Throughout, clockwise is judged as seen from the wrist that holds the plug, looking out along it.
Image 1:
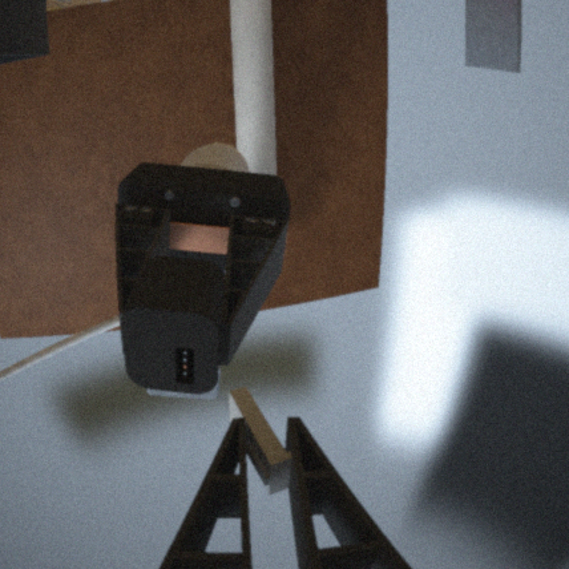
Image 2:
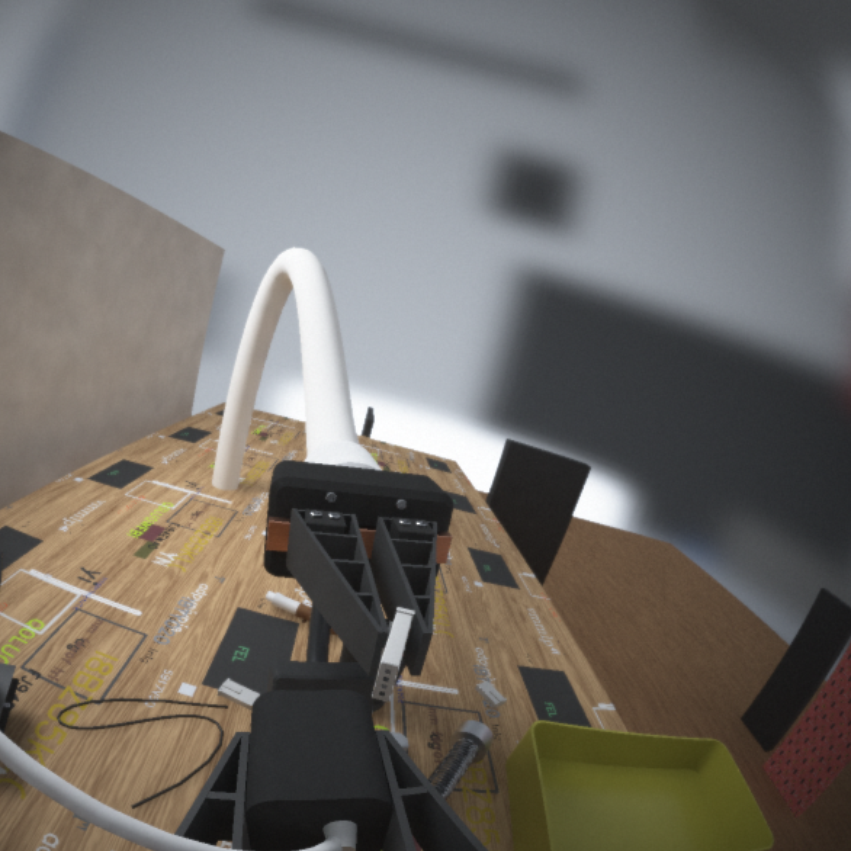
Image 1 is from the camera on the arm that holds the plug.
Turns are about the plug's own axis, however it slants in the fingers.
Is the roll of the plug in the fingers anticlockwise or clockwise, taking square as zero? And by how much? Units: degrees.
0 deg

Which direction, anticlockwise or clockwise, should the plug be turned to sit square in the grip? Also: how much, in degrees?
0 deg
